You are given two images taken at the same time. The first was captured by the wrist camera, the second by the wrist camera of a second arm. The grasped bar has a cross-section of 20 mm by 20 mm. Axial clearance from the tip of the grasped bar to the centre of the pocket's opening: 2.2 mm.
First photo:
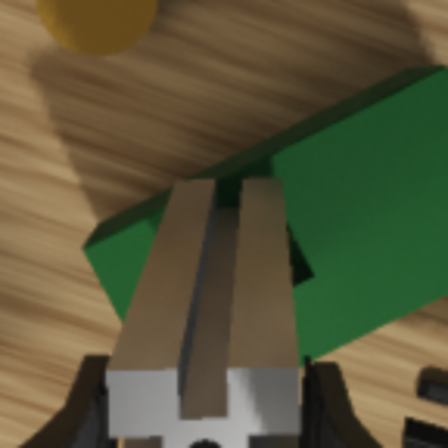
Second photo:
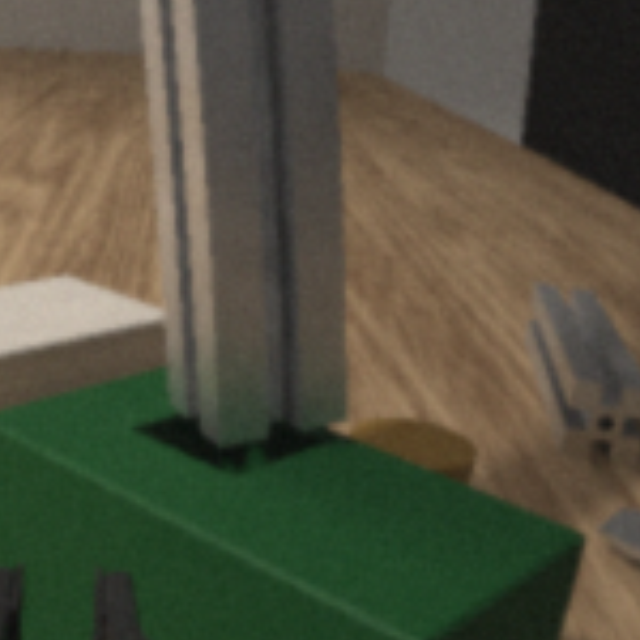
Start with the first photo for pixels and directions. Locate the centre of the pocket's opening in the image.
[244, 254]

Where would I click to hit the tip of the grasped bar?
[230, 229]

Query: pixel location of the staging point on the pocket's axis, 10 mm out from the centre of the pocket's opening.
[247, 262]

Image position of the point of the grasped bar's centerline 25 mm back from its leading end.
[226, 265]

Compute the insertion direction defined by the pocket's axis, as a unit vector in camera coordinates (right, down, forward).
[-0.04, -0.12, 0.99]

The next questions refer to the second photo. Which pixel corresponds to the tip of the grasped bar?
[256, 412]

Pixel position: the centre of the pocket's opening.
[229, 435]

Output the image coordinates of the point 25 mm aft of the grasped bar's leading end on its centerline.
[249, 247]

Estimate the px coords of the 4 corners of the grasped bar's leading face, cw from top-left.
[170, 403], [287, 382], [347, 421], [220, 447]

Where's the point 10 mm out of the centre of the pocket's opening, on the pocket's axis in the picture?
[236, 370]

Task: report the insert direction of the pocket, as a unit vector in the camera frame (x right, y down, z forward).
[-0.04, 0.92, 0.38]

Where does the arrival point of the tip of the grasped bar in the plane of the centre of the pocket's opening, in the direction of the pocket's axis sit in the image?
[254, 426]

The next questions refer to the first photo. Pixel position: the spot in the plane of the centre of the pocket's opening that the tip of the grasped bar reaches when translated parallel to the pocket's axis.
[230, 228]

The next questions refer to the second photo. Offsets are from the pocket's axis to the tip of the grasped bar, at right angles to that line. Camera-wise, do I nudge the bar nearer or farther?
nearer

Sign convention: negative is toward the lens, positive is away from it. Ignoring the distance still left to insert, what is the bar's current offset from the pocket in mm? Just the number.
4.6

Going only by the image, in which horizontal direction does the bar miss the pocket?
Rightward

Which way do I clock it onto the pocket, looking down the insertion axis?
Counterclockwise

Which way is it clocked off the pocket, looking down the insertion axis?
Clockwise

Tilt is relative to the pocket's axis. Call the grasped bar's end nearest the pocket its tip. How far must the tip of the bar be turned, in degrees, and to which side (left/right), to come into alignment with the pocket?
8 degrees, left

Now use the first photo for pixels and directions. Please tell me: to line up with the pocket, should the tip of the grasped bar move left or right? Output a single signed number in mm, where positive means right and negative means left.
2.7

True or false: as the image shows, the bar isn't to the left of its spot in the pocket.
False
